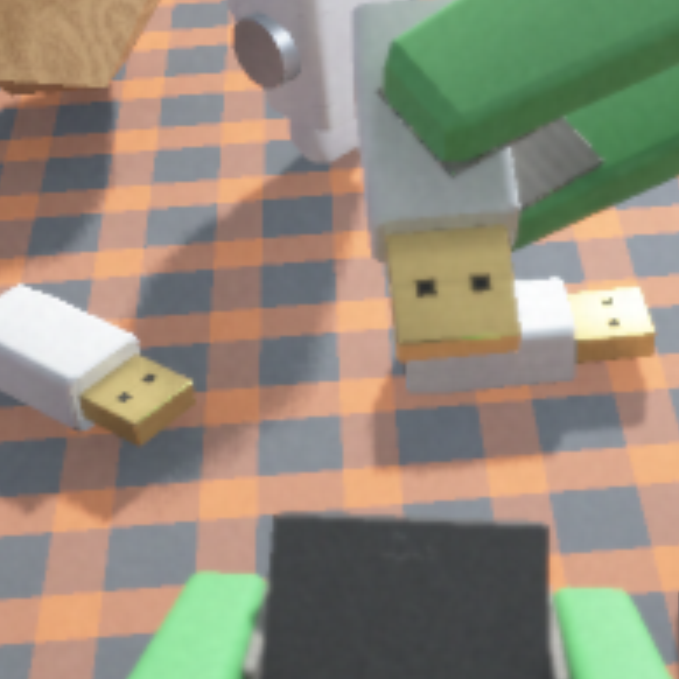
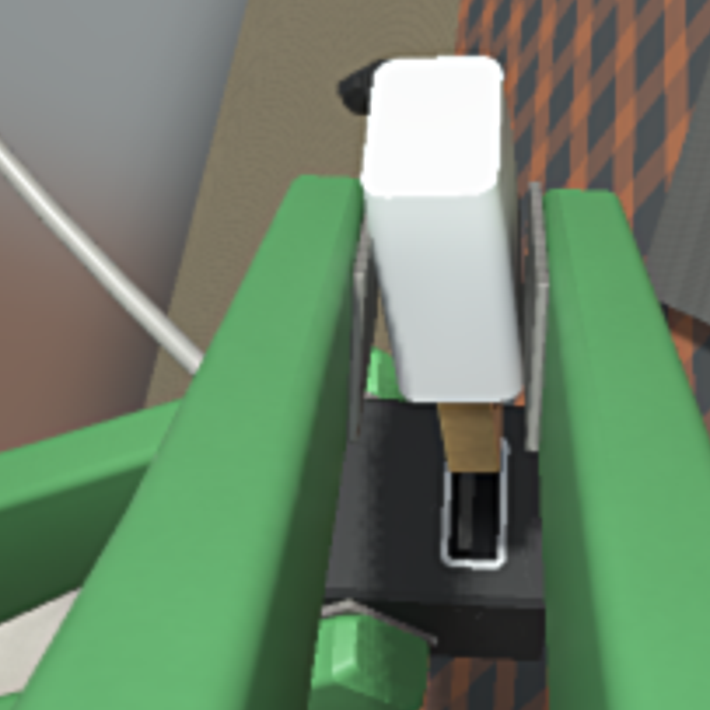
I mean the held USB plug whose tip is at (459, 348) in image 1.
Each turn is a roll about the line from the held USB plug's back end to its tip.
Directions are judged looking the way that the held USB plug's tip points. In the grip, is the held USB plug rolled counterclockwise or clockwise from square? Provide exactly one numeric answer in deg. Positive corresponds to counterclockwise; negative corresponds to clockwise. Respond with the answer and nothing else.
-1

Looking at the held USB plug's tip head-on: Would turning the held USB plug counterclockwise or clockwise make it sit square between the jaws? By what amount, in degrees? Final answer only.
1 deg clockwise

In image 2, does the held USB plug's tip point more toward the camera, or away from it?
Away
